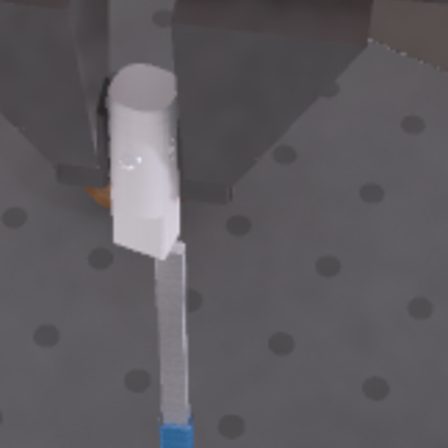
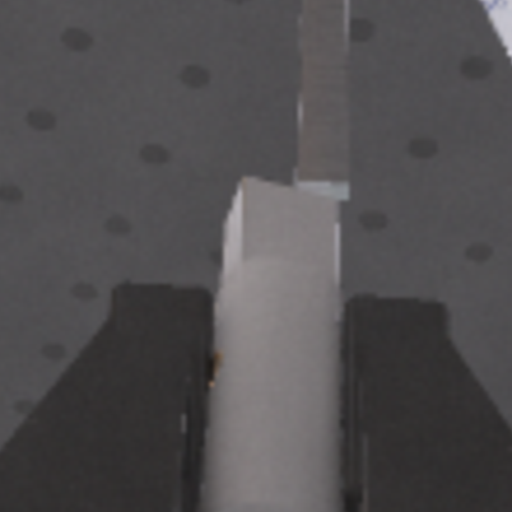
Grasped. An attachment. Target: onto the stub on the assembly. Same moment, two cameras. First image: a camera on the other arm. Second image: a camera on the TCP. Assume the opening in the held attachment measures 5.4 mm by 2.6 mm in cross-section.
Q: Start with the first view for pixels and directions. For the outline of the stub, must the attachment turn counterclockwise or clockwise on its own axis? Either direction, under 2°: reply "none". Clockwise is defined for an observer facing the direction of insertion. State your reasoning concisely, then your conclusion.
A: Across its leading end, its midline runs from (121, 229) to (172, 247)
Matched to the stub, that would run from (119, 235) to (174, 242)
So it's rolled about 15° clockwise
Answer: counterclockwise
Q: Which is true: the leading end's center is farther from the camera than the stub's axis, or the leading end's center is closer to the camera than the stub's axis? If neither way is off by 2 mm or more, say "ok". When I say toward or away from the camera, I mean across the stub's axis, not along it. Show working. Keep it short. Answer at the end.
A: The first view: leading end at (146, 238), stub at (169, 246)
The second view: leading end at (282, 210), stub at (322, 190)
Let g be the gap along the axis, d the offset away from the first view's camera, and s the offset to the right in the first view
s ≈ -3.8 mm
In the first view it looks 1.5 mm out along the axis: 0.55 g + 0.84 d + 0.01 s = 1.5
In the second view it looks 1.9 mm out along the axis: 0.76 g - 0.64 d - 0.11 s = 1.9
Solving: g = 2.3 mm, d = 0.4 mm
Answer: ok
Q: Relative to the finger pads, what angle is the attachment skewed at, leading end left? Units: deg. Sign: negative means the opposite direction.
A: 0
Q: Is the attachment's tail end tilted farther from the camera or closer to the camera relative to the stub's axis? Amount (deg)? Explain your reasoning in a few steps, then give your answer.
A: If it were straight, the attachment would be seen about 34° from end-on
It's seen about 40° from end-on
Its tail end leans 40 - 34 = 6° farther from the camera, so its leading end points closer to the camera
Answer: farther, 6°
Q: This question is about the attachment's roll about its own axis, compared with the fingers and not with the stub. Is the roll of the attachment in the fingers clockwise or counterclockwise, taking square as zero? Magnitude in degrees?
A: clockwise, 15°
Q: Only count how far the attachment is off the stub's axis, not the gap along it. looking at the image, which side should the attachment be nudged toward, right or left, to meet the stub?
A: right
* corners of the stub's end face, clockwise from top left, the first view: (156, 239), (185, 243), (183, 254), (153, 250)
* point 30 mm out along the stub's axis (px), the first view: (165, 137)
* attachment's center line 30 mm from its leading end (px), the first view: (144, 109)
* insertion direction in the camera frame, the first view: [-0.03, 0.52, 0.86]
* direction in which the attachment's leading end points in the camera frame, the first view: [-0.04, 0.62, 0.79]
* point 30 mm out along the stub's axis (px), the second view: (319, 495)
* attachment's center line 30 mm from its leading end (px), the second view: (271, 494)
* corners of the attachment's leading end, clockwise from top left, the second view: (244, 173), (339, 197), (319, 247), (225, 223)
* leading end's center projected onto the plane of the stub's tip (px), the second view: (282, 191)
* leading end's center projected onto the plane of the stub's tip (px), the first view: (147, 246)
